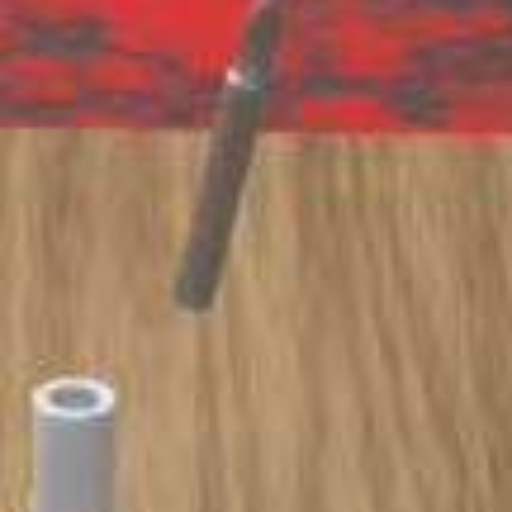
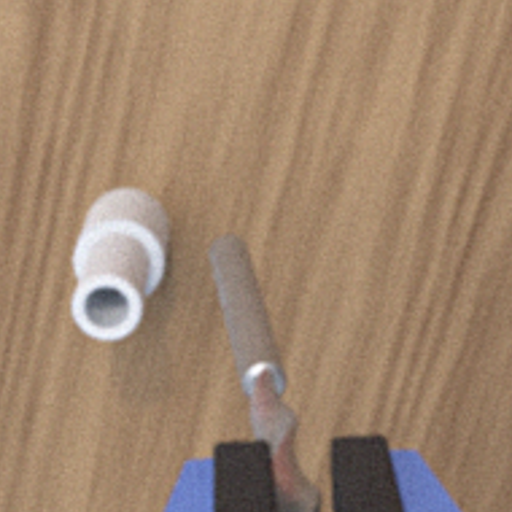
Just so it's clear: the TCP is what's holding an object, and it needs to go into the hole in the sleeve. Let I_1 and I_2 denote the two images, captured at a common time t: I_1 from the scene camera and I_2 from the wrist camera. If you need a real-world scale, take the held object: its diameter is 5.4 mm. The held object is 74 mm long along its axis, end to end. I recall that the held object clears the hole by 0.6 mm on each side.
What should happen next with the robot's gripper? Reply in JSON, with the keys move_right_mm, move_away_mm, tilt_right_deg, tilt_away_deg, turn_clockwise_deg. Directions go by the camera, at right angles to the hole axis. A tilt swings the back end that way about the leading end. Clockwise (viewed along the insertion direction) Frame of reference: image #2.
{"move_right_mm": -15.7, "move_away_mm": 13.8, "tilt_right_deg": -10, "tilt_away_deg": -8, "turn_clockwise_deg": 0}
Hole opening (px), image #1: (75, 396)
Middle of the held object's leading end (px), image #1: (191, 300)
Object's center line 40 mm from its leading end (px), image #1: (261, 27)
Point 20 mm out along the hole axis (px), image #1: (79, 248)
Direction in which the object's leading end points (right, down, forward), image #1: [-0.22, 0.83, 0.52]
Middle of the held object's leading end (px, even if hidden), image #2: (228, 249)
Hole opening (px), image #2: (106, 308)
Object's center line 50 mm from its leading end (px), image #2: (290, 475)
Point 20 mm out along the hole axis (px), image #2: (92, 366)
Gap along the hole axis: 5.7 mm
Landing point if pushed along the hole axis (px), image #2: (228, 236)
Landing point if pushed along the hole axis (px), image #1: (190, 341)
